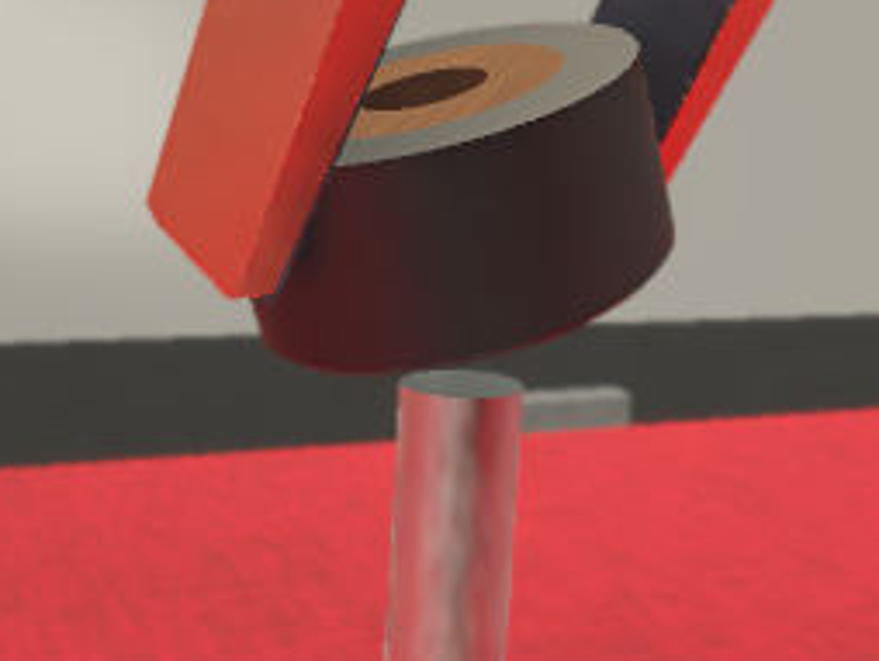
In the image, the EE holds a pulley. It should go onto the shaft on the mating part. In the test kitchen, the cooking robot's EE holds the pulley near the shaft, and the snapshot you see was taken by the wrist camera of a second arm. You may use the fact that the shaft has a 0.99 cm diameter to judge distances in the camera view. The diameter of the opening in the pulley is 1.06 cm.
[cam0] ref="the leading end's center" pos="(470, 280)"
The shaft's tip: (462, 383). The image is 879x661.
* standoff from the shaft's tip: 7.8 mm
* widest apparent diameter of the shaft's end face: 123 px
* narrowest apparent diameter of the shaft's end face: 28 px
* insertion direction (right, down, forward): [-0.07, 0.99, 0.10]
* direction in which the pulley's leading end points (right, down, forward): [0.19, 0.93, 0.32]
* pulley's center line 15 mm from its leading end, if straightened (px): (481, 99)
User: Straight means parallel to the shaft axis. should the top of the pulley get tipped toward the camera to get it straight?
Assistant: no
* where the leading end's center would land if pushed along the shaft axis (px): (464, 372)
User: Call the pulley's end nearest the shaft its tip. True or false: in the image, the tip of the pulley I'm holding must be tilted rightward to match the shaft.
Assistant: False
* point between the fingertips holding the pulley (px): (404, 246)
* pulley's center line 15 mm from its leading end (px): (428, 109)
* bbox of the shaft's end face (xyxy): [401, 370, 523, 398]
